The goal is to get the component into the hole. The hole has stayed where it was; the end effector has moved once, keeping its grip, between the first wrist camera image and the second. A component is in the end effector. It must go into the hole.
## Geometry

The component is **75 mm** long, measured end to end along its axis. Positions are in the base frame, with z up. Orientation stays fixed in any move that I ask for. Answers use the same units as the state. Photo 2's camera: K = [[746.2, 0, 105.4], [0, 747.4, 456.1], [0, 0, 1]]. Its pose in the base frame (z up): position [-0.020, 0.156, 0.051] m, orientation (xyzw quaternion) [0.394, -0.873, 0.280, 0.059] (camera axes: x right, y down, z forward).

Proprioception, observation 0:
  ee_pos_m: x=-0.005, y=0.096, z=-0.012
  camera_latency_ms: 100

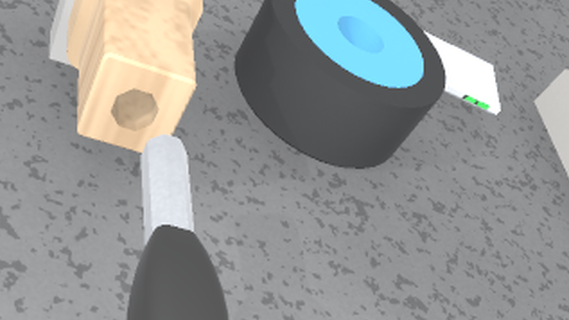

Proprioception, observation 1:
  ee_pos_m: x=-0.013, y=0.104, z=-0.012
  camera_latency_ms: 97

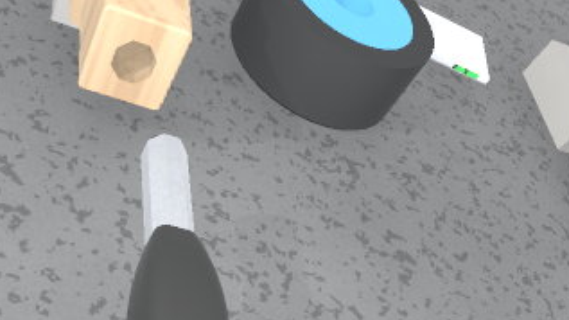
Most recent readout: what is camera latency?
97 ms

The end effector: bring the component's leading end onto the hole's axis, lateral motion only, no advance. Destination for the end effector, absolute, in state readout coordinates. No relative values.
x=-0.011, y=0.106, z=-0.014

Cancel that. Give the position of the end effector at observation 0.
x=-0.005, y=0.096, z=-0.012
